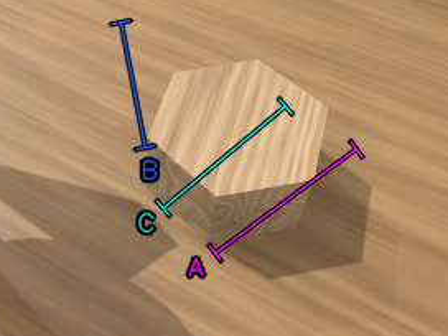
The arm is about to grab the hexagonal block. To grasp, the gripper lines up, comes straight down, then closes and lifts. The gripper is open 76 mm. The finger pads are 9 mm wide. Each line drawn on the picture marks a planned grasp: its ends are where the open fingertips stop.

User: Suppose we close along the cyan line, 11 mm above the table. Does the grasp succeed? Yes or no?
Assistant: Yes
